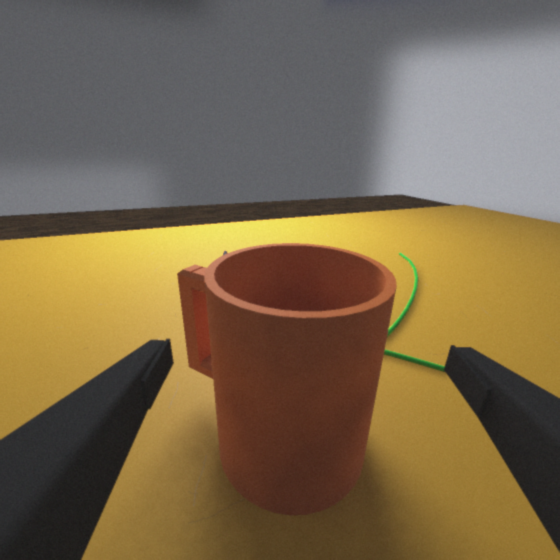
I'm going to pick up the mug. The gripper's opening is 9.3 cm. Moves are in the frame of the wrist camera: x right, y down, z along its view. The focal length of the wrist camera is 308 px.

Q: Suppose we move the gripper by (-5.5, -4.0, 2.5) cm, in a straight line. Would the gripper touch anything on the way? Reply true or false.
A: true
